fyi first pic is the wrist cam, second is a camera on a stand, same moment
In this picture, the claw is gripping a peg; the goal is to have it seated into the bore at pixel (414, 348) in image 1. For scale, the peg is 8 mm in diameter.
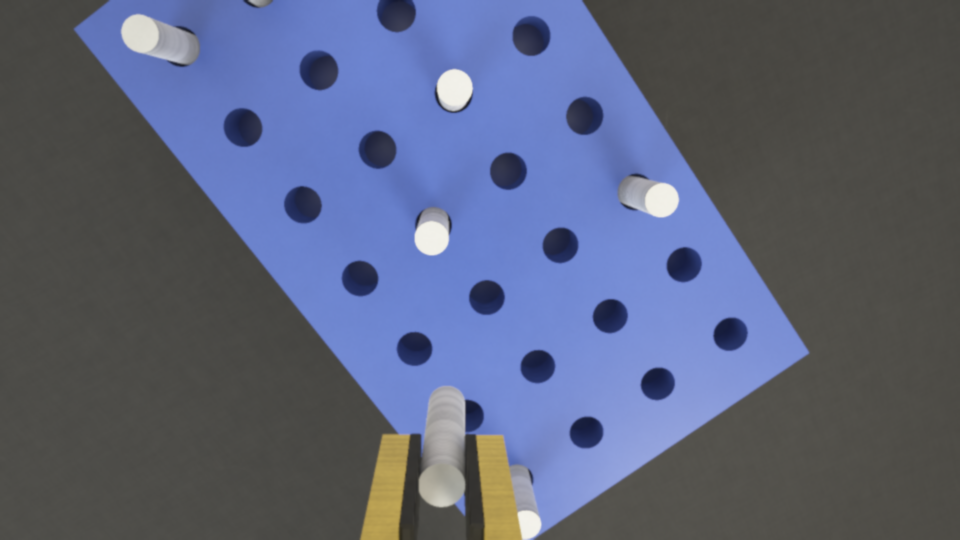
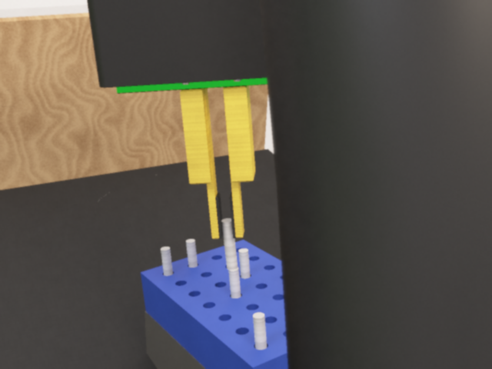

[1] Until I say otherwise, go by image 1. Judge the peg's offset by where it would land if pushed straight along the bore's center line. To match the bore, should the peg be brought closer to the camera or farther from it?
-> Farther
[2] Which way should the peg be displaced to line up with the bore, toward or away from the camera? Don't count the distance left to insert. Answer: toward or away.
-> away
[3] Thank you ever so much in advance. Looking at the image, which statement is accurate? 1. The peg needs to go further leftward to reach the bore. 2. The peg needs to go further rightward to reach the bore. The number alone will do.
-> 1
